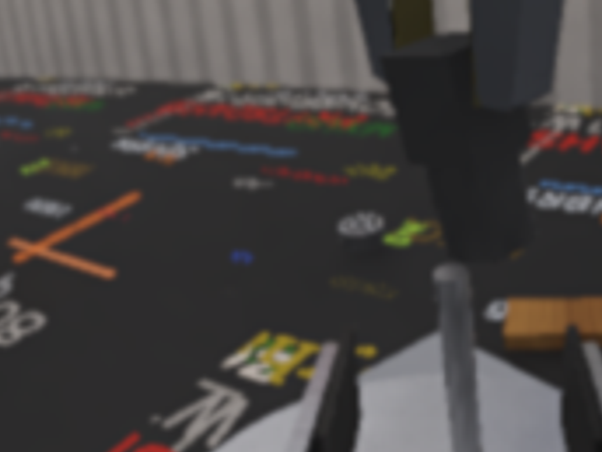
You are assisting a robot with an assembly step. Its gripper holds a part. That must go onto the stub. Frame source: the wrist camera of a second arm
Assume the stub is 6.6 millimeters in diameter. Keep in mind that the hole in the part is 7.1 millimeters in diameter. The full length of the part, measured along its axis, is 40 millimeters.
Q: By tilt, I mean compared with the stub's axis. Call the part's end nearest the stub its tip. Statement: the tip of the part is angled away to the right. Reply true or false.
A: true

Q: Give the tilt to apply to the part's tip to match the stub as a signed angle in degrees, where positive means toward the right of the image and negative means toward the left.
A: -9°

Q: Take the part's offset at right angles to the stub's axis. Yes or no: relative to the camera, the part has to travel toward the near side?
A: Yes

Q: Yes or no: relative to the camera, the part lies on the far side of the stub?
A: Yes

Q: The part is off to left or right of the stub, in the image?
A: Right

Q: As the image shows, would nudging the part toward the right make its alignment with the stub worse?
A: Yes
